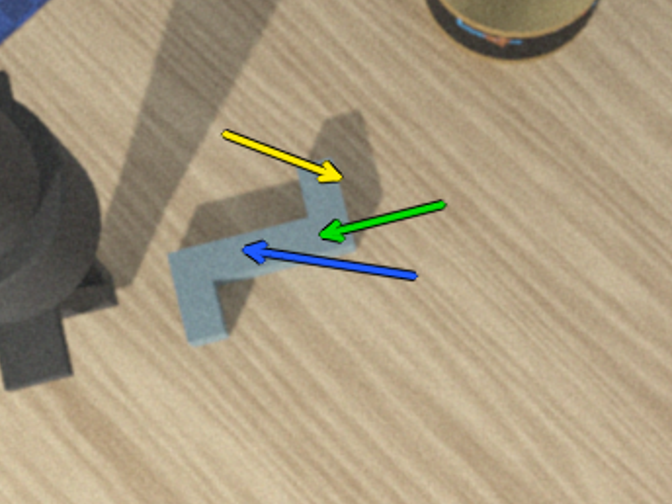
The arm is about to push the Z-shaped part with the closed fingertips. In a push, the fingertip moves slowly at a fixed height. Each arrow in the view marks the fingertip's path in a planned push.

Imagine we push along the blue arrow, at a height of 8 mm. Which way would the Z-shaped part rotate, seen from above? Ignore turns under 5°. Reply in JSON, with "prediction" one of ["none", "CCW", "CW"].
{"prediction": "CCW"}
